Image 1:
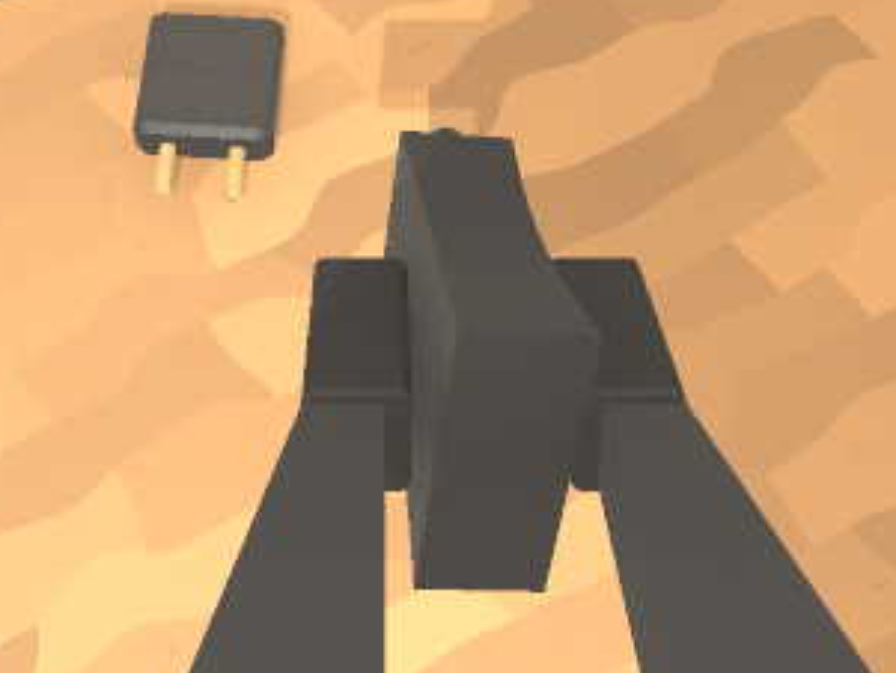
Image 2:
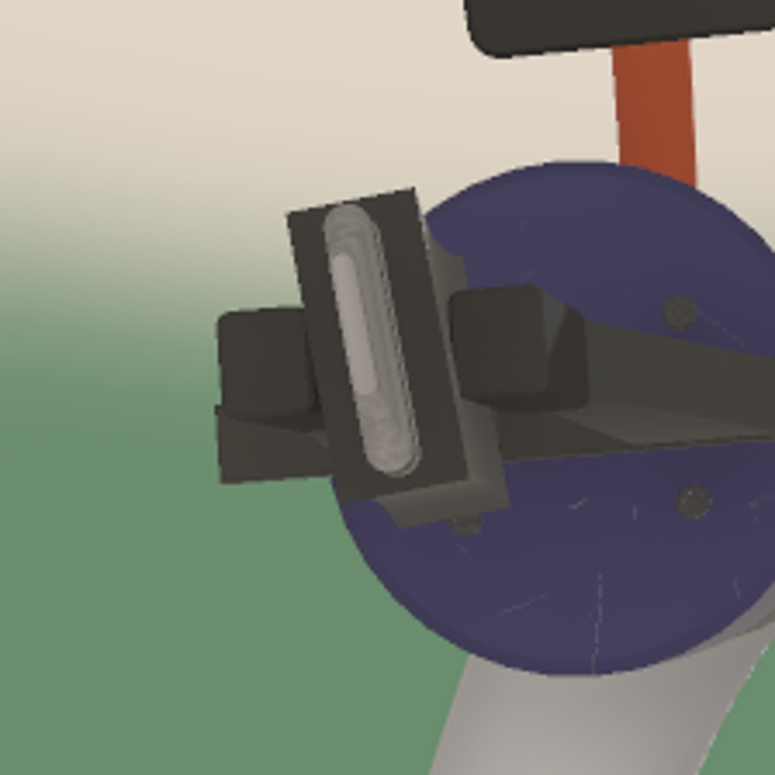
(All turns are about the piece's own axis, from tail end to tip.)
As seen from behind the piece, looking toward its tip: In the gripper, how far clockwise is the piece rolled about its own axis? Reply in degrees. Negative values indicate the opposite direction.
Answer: 7
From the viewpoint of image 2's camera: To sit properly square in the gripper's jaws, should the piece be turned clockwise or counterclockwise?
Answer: clockwise
